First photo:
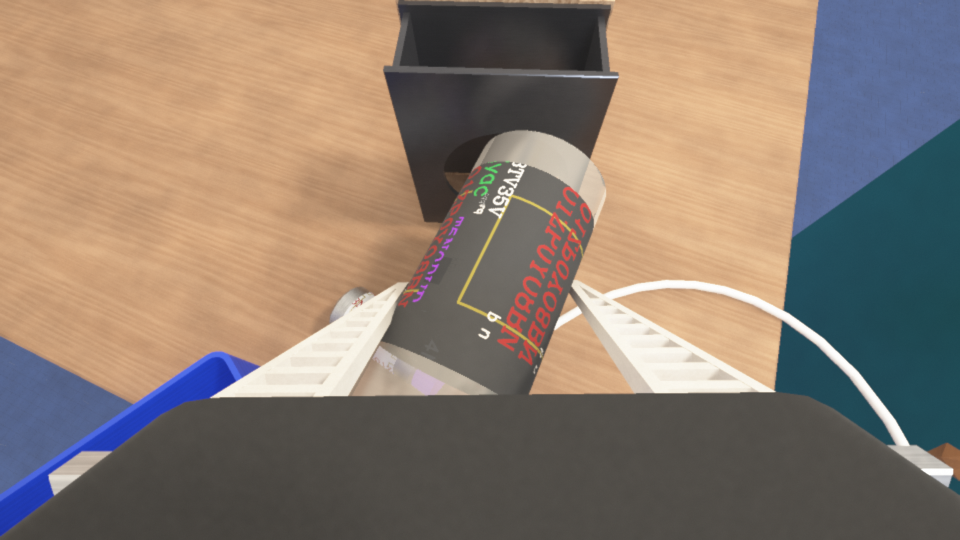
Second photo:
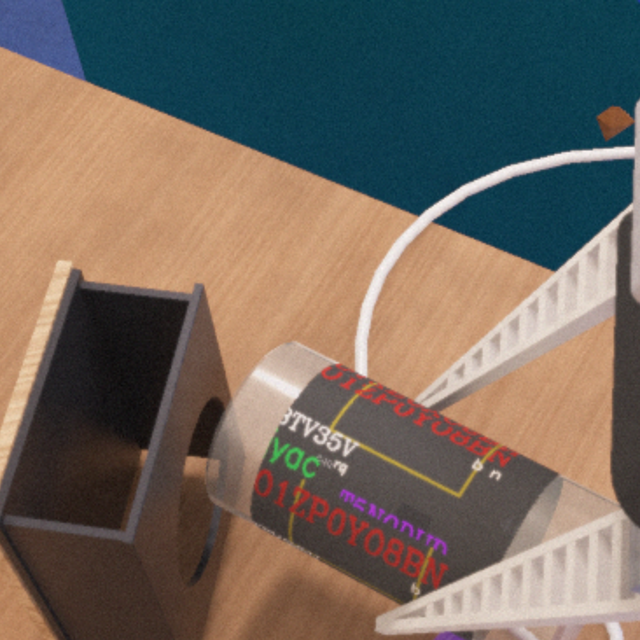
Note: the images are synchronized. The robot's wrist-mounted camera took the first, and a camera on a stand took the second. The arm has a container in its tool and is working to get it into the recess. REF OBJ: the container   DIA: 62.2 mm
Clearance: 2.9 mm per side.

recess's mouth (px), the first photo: (505, 177)
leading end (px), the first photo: (542, 177)
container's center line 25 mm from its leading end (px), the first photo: (523, 218)
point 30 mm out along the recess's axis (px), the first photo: (503, 224)
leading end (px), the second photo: (253, 421)
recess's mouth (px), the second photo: (203, 491)
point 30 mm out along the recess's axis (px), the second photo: (286, 502)
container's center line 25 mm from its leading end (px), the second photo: (314, 453)
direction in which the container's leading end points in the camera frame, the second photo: [-0.86, -0.44, 0.27]
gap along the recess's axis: 17 mm
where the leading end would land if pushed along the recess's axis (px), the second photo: (205, 415)
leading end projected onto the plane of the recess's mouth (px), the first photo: (542, 149)
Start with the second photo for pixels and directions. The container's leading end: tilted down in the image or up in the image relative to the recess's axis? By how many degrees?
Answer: 19 deg up
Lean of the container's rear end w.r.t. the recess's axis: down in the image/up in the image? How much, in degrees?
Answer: 19 deg down
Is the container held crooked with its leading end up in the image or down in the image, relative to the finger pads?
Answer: up
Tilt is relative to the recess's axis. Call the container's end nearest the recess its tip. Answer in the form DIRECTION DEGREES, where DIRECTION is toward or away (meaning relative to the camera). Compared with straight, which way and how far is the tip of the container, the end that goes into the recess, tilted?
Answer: away 9
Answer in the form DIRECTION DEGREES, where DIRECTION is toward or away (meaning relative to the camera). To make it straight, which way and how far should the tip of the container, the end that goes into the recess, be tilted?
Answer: toward 9
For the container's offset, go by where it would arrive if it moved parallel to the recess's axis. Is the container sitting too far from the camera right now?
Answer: No
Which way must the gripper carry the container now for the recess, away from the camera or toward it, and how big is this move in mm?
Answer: Away from the camera, 13 mm.
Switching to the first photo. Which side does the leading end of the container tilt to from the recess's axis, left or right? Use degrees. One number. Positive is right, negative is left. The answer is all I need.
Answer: 21
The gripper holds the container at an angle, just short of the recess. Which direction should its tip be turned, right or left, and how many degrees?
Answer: Left, 21 degrees
